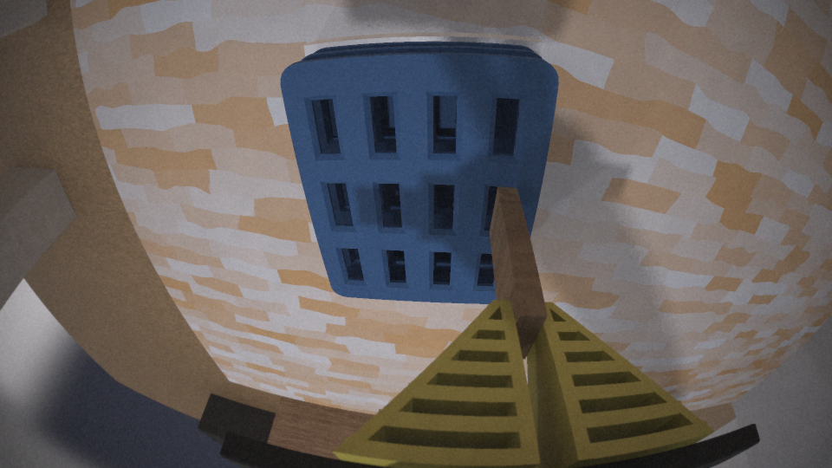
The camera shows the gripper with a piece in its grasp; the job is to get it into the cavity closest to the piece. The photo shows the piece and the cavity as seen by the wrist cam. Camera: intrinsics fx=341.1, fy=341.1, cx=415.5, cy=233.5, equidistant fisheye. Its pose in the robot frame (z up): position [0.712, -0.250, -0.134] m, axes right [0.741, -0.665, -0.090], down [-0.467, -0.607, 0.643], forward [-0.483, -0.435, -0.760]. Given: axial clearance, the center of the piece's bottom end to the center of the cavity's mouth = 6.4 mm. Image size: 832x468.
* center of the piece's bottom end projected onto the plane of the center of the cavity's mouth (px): (500, 201)
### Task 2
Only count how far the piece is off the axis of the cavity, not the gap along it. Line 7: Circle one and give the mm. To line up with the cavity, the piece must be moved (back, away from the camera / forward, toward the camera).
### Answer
Back, away from the camera, 5 mm
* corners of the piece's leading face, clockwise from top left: (497, 186), (517, 188), (506, 232), (489, 231)
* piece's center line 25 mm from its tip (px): (510, 256)
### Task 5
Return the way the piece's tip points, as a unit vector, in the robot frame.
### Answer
[0.00, 0.00, -1.00]
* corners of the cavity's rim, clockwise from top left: (489, 188), (510, 189), (503, 233), (484, 233)
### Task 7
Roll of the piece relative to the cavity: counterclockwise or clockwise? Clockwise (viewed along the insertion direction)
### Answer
clockwise
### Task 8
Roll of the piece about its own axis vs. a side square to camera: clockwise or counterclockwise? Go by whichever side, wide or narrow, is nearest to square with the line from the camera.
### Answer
clockwise
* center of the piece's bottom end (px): (502, 210)
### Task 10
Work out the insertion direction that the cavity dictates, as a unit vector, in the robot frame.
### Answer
[0.00, 0.00, -1.00]
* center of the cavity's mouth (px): (497, 212)
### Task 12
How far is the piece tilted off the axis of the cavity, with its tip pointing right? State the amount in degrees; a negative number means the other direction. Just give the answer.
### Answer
0.0
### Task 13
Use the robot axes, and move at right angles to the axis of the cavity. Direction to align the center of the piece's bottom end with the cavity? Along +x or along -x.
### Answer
-x
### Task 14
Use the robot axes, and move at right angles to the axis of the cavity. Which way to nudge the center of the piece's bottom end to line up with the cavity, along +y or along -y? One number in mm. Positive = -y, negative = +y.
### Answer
+4
